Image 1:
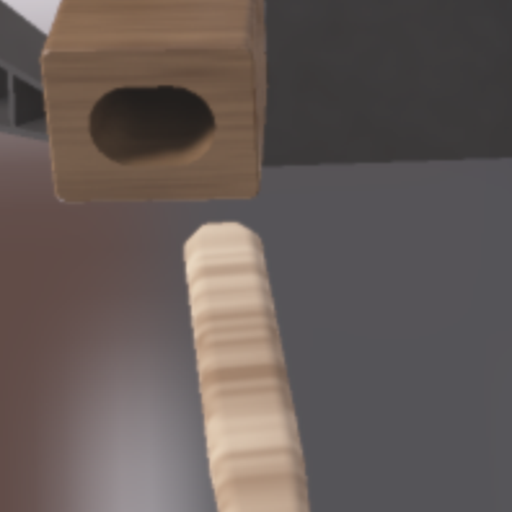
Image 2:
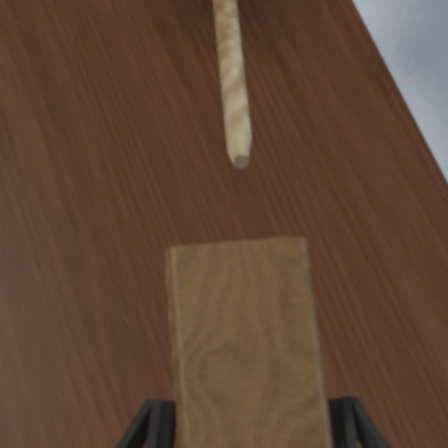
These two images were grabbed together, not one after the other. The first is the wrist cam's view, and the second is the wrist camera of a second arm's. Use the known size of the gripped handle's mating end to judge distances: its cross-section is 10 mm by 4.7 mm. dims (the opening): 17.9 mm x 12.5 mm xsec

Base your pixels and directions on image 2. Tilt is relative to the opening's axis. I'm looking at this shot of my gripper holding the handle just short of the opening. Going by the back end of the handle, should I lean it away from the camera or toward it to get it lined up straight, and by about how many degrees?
Toward the camera, 7°
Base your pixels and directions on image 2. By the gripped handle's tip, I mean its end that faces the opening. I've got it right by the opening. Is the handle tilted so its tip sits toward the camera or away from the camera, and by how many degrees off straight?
Tip toward the camera, 7°
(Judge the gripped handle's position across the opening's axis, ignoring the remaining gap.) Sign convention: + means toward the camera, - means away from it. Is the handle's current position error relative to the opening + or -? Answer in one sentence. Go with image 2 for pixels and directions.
The error is -.
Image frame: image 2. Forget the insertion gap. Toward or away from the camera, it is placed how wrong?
Too far away from the camera
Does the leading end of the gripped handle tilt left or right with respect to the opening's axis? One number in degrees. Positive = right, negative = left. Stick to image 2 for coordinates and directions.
0
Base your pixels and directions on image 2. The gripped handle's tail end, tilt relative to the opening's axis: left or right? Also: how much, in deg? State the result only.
0°
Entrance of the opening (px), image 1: (152, 126)
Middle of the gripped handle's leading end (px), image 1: (220, 232)
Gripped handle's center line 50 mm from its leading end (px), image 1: (256, 461)
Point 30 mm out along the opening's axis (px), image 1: (131, 228)
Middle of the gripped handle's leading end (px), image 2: (241, 161)
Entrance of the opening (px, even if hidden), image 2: (231, 260)
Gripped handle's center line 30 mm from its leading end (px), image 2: (228, 39)
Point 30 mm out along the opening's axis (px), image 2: (217, 110)
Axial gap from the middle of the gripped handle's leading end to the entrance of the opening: 23 mm
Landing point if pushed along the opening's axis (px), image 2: (252, 271)
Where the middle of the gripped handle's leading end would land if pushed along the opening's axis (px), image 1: (228, 155)
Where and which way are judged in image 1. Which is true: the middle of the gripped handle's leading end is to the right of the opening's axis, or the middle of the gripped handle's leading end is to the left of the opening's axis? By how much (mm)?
Right, 11 mm
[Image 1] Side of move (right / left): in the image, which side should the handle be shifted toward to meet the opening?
Left
